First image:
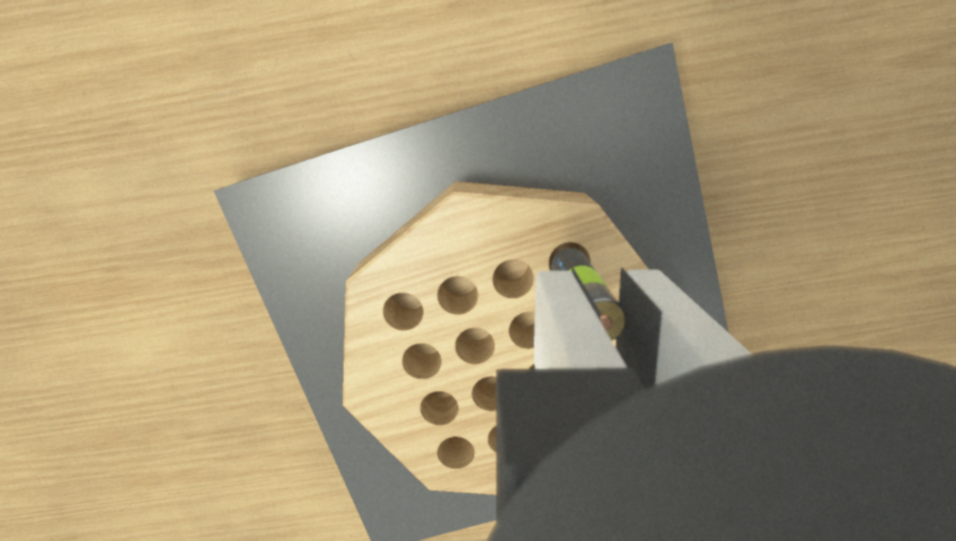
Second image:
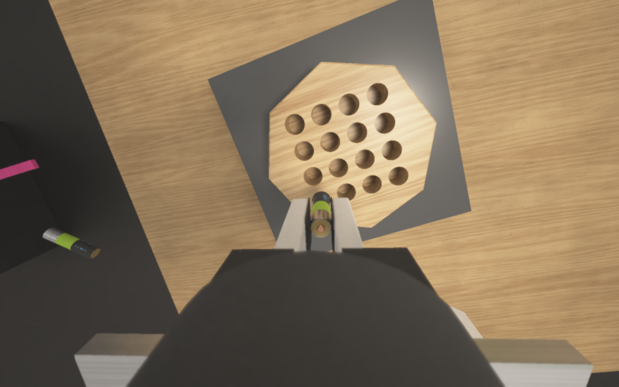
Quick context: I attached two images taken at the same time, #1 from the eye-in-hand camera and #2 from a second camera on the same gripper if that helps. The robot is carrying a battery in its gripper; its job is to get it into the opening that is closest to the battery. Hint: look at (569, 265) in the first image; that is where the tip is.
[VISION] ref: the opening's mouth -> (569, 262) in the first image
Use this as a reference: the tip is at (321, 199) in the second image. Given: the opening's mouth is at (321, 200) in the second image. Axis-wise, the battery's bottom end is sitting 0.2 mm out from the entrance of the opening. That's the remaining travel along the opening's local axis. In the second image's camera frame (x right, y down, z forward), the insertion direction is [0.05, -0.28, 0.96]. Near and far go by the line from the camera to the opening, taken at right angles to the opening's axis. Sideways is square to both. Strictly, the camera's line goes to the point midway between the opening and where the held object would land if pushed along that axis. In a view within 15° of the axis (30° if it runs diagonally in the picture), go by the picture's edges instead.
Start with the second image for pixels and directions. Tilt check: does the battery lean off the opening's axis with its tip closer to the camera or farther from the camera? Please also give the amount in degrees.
0°
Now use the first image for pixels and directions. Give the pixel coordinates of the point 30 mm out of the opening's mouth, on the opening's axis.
(589, 297)
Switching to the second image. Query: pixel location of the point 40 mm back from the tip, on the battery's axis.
(320, 224)
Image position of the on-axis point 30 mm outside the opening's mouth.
(321, 218)
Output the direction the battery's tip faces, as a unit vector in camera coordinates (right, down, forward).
[0.05, -0.28, 0.96]
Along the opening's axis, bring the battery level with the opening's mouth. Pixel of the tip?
(321, 199)
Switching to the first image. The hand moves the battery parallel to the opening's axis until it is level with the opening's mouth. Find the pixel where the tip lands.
(569, 265)
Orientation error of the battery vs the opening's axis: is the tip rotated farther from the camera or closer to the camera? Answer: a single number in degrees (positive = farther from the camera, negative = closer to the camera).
0
